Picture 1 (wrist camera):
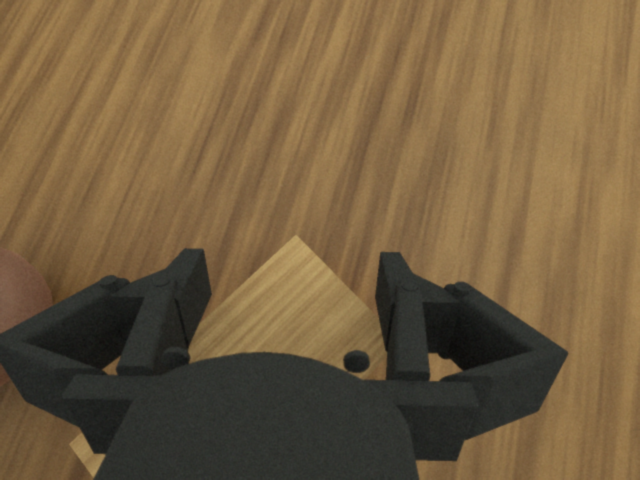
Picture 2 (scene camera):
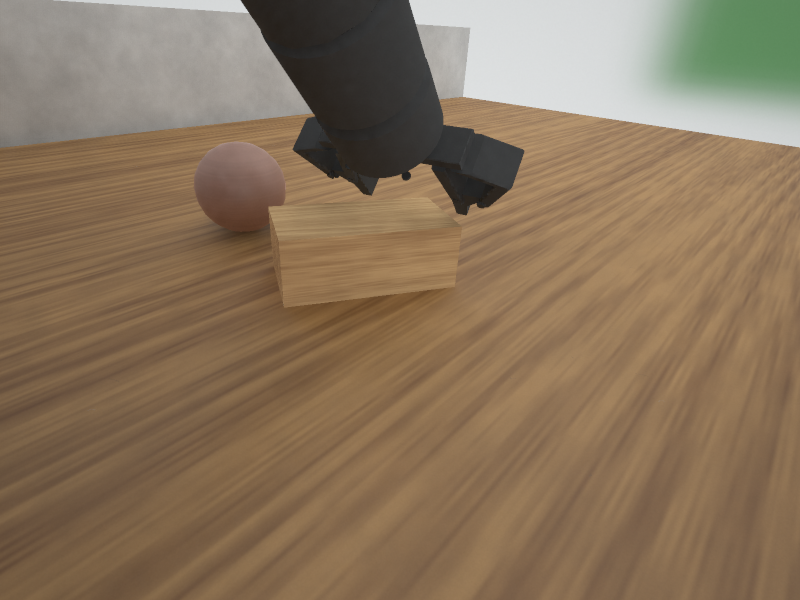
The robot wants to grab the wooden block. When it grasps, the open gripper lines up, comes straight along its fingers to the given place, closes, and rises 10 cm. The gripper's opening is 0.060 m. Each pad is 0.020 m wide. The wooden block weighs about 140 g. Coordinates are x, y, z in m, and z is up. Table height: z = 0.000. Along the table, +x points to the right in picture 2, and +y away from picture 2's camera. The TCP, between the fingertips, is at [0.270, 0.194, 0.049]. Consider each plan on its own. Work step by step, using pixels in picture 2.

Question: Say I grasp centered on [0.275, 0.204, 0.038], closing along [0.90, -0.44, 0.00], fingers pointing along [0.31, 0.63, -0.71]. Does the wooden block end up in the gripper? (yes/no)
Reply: Open fingertips: [384, 194] and [465, 211]
Their height above the table: 0.038 m
Way in: clear.
The fingers overlap it by 0.014 m from their tips.
They meet a corner or a slope.
That's too steep for friction to hold.
Answer: no

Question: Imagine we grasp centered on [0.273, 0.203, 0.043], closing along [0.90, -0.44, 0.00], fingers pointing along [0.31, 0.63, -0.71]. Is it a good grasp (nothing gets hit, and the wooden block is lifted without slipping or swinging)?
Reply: Open fingertips: [381, 188] and [463, 204]
Their height above the table: 0.043 m
Way in: clear.
The fingers overlap it by 0.007 m from their tips.
They meet a corner or a slope.
That's too steep for friction to hold.
Answer: No.

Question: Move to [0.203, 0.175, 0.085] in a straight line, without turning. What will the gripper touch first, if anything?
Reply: Path of the gripper's tip: [417, 190] to [306, 133]
Height above the table: 0.049 m to 0.085 m
Nothing is in the way.
Answer: Nothing
